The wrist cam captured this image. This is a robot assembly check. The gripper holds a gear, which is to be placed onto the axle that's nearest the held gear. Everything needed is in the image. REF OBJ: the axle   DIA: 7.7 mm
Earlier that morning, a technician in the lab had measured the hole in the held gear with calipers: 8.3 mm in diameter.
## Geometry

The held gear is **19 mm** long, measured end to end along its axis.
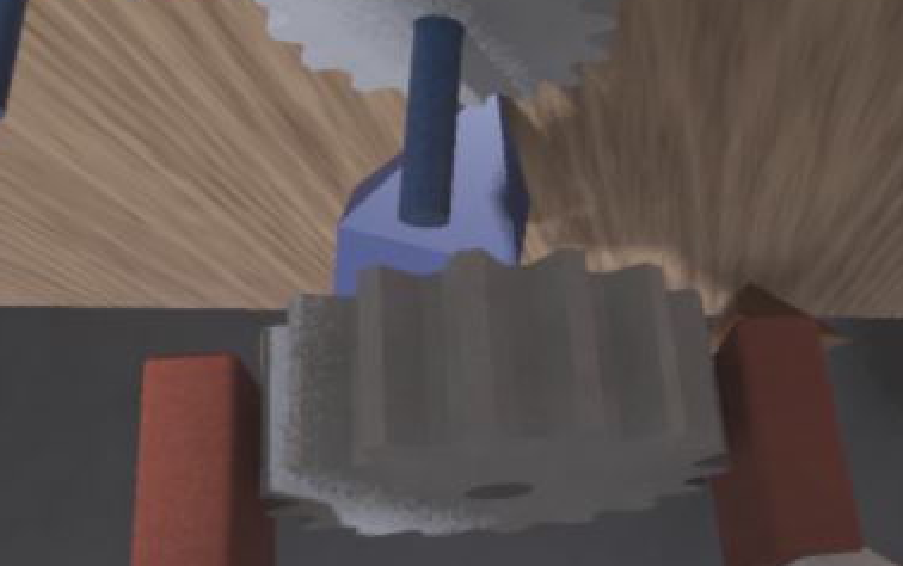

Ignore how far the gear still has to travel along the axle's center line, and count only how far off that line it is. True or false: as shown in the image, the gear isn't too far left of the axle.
True
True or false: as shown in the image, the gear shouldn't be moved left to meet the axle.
False
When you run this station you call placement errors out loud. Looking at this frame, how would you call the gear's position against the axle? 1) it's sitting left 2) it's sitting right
2
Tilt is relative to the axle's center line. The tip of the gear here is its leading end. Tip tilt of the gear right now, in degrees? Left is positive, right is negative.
+7°
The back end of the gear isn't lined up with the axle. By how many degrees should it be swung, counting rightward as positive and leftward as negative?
-7°
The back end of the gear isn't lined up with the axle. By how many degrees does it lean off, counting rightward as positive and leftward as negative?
+7°
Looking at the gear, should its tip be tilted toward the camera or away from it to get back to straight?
toward
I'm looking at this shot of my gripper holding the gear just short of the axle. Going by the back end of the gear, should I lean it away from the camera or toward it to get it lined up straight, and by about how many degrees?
Away from the camera, 8°
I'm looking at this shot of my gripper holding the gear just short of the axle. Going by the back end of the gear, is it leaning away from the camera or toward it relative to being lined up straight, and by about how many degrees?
Toward the camera, 8°
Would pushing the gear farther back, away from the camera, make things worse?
No
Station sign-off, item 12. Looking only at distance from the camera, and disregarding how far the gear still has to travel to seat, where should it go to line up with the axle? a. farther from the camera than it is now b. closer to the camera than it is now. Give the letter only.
a
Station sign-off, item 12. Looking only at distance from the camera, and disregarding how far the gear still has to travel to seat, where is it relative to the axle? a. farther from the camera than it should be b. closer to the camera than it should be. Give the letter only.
b
